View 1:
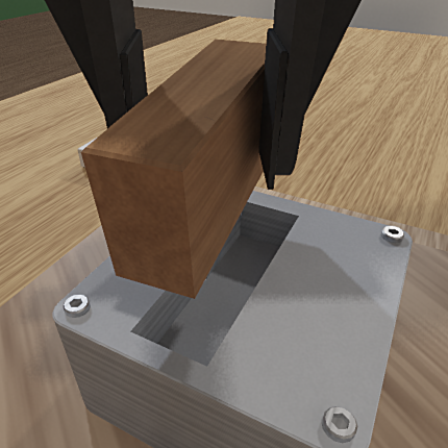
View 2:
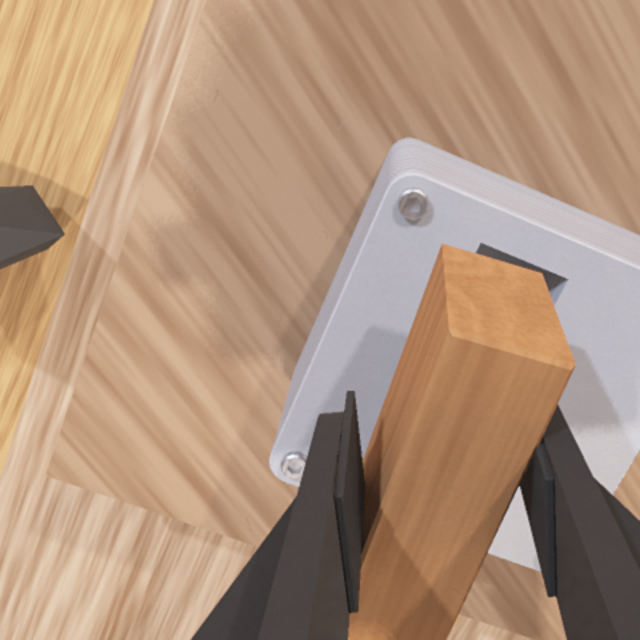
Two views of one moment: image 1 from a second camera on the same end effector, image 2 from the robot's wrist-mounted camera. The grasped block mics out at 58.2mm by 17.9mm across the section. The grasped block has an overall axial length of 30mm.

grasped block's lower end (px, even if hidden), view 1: (208, 205)
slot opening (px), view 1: (228, 264)
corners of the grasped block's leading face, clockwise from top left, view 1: (217, 145), (271, 154), (193, 297), (120, 276)
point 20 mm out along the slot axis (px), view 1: (230, 199)
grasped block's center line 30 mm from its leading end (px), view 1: (202, 87)
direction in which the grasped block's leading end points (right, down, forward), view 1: [0.04, 0.74, 0.67]
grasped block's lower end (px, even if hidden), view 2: (437, 395)
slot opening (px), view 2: (460, 387)
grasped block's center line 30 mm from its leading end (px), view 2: (442, 513)
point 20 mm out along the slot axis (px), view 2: (469, 442)
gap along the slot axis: 14.0 mm
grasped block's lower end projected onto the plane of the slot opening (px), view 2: (433, 360)
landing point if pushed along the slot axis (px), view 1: (208, 248)
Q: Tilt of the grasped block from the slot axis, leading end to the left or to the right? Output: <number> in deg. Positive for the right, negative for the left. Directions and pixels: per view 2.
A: 2.0
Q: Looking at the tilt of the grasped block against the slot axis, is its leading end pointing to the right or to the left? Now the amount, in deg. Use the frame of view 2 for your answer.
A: right, 2.0°
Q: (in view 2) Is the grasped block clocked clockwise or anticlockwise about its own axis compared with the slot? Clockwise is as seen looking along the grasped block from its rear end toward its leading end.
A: anticlockwise
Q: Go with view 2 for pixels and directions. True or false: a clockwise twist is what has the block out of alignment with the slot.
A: False
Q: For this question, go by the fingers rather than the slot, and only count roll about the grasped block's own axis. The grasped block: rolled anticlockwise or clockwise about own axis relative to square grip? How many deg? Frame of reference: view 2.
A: clockwise, 22.2°
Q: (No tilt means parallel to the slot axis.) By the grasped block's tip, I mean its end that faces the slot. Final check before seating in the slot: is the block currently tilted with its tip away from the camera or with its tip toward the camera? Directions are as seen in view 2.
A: It is tilted with its tip 4.1° toward the camera.
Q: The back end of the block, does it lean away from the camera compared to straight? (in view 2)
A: Yes
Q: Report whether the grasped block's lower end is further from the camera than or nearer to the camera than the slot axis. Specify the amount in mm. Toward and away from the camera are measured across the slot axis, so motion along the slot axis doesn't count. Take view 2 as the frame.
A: nearer, 6.8 mm
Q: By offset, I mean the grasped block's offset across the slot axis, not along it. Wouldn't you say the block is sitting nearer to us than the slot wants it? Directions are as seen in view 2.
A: Yes
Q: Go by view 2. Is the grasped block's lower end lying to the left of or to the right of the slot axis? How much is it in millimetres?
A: left, 4.8 mm
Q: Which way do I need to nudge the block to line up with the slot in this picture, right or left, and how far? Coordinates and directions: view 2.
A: Right, 4.8 mm
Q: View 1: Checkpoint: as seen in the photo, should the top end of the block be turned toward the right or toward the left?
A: right
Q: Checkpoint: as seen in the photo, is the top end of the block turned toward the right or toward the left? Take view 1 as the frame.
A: left
